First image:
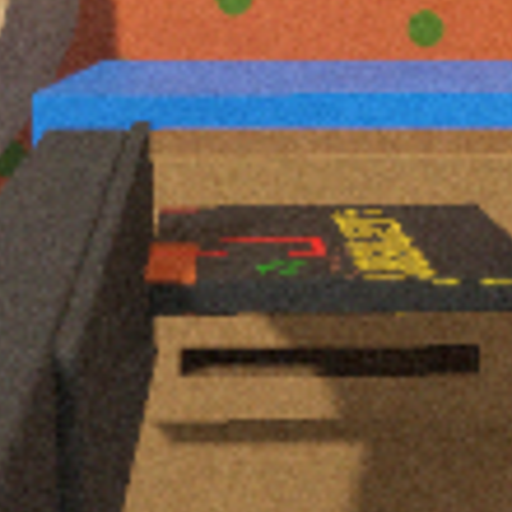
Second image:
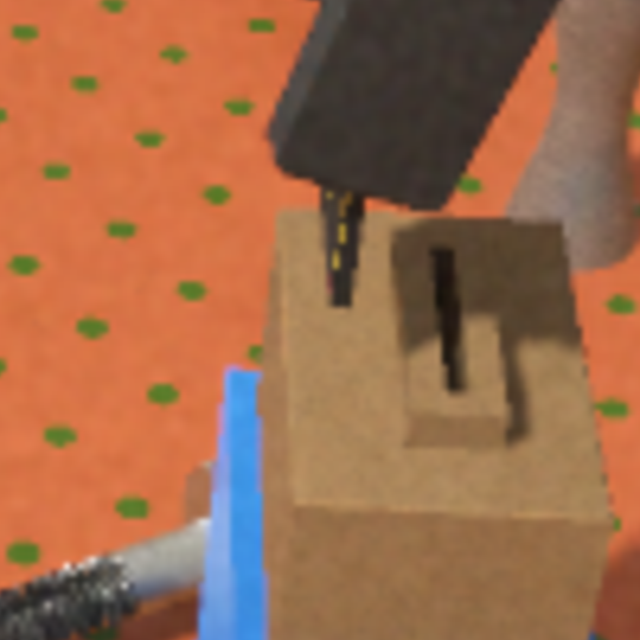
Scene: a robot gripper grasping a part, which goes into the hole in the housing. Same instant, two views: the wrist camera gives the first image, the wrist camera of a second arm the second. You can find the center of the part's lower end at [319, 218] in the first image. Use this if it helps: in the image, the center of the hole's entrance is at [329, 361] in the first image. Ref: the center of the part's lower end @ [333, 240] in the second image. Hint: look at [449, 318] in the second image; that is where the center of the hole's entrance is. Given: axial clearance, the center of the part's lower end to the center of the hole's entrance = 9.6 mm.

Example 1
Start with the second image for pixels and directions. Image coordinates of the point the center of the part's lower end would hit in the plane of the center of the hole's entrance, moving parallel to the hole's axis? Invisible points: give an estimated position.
[323, 317]

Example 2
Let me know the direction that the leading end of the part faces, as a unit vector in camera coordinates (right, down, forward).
[-0.06, 0.78, 0.62]

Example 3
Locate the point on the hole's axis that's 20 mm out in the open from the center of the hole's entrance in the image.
[477, 154]

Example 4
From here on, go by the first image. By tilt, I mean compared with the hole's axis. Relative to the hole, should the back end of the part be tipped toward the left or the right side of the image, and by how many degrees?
Toward the left side, 2 degrees

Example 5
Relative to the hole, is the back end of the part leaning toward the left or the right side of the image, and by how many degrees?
Toward the right side, 2 degrees

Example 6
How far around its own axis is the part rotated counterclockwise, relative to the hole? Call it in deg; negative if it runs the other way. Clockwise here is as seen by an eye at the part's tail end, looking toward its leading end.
0

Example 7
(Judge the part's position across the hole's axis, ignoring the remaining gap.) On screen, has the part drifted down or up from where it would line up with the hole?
Up

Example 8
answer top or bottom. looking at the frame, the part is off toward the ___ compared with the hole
top

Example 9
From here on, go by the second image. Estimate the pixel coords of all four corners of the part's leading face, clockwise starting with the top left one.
[317, 174], [338, 175], [350, 310], [329, 308]

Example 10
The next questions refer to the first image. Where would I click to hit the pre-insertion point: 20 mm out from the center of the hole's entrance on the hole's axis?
[336, 423]

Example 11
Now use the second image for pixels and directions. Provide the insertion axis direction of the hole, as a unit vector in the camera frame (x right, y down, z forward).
[-0.05, 0.75, 0.66]

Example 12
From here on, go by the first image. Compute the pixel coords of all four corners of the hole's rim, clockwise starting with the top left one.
[179, 347], [478, 345], [478, 375], [179, 377]

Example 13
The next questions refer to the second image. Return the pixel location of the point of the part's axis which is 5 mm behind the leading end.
[339, 197]

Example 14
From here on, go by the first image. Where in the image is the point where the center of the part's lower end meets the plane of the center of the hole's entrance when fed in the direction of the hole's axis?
[317, 202]

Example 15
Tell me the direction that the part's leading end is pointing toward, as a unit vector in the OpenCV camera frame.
[-0.07, 0.02, 1.00]

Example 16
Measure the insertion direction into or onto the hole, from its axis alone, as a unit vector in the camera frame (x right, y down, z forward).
[-0.03, 0.03, 1.00]

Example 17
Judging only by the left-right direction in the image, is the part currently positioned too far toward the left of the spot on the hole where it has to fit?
Yes

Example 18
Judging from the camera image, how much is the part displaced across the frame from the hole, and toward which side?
1.0 mm toward the left

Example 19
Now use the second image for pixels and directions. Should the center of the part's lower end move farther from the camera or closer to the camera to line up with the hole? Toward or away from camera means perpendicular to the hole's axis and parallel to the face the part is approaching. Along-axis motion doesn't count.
farther

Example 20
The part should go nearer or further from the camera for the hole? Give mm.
Further, 2.9 mm.
